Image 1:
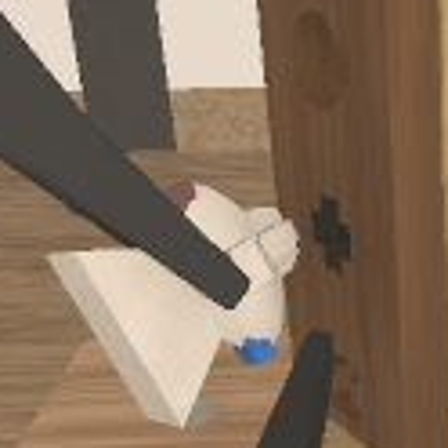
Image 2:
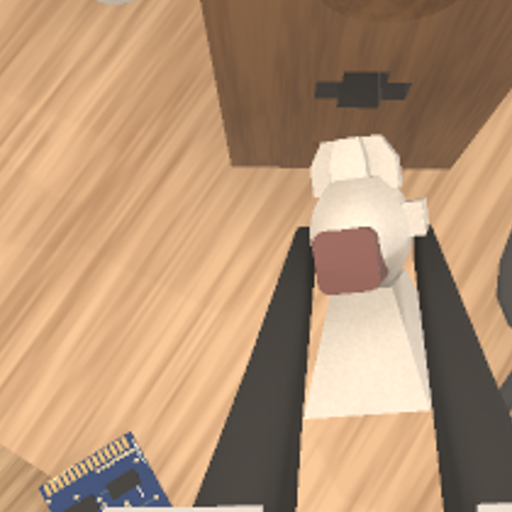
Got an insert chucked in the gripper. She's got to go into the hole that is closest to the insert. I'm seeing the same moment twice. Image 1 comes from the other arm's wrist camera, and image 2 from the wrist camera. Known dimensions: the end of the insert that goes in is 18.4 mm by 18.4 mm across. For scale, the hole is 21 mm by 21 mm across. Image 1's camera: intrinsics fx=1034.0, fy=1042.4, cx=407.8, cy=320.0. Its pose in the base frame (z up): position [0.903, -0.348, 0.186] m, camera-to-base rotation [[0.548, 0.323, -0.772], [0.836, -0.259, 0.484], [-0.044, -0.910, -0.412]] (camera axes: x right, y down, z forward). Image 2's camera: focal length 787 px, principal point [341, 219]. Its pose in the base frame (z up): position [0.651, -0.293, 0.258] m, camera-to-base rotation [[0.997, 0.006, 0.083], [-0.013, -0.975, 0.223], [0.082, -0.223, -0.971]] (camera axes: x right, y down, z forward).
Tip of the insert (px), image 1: [283, 229]
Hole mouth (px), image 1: [330, 234]
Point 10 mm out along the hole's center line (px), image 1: [297, 242]
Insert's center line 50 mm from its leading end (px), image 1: [124, 333]
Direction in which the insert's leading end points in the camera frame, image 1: [0.71, -0.53, 0.46]
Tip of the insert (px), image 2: [352, 138]
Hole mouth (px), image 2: [362, 90]
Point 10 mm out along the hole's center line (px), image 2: [363, 133]
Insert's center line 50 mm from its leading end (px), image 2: [381, 365]
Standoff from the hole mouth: 12.5 mm
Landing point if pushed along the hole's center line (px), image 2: [351, 84]
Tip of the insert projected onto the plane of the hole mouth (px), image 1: [324, 219]

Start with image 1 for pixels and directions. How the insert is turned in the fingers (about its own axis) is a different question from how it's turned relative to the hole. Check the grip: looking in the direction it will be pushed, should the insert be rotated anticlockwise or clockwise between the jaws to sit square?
It should be rotated clockwise between the jaws.

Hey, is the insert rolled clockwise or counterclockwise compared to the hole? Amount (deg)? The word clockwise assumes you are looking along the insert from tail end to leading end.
Counterclockwise, 17°

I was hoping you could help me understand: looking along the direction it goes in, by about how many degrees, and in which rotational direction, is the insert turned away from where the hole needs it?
17° counterclockwise

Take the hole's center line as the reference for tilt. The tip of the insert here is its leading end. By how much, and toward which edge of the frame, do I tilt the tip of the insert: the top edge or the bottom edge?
17° toward the bottom edge

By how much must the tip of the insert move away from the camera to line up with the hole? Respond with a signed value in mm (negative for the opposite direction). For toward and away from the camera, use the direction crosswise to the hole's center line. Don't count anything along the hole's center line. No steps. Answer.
-1.4

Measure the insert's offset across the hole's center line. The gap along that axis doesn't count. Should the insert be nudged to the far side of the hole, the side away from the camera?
No

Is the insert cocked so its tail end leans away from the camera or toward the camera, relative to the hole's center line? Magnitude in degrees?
Toward, 2°

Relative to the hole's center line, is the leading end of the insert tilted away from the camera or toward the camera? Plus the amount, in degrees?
Away, 2°
